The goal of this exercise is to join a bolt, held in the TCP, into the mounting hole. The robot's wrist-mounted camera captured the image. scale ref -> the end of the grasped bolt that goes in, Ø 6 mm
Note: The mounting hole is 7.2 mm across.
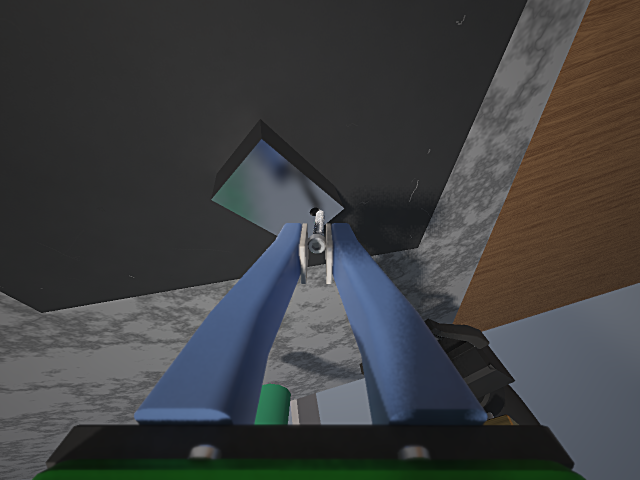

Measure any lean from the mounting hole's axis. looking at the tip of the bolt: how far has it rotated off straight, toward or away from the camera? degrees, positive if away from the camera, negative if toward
+20°

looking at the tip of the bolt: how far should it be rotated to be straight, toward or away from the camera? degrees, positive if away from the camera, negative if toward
-20°

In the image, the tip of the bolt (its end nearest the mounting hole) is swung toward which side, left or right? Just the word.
right

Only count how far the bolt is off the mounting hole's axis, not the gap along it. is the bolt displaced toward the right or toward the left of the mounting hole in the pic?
toward the right

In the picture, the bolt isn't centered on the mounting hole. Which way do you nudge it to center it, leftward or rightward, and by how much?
Leftward, 3.1 mm
